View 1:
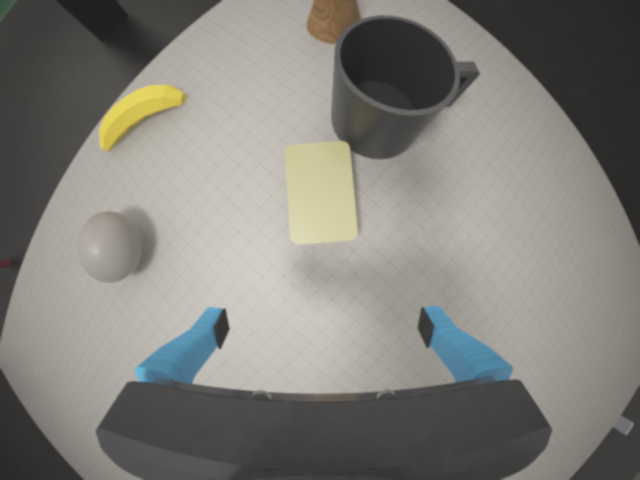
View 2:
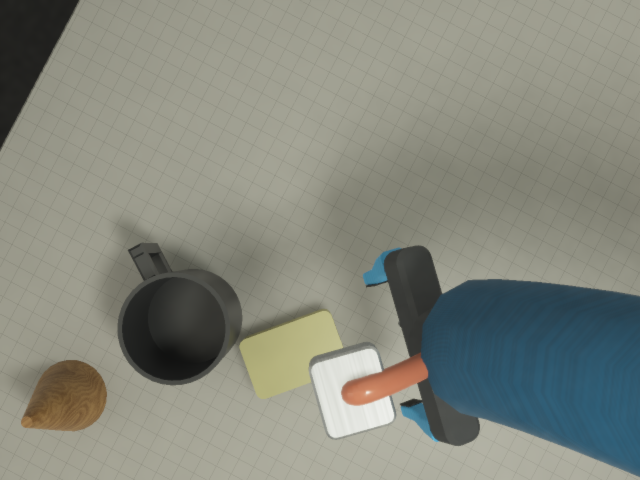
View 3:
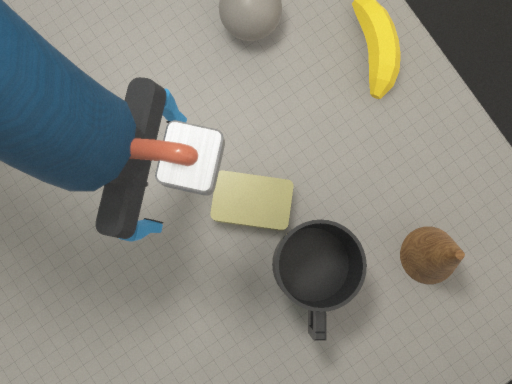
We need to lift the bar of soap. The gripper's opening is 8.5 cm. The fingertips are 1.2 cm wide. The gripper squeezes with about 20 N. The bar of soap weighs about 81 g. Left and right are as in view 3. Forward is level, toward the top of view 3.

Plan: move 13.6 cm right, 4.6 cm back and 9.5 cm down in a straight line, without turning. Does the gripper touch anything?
Yes
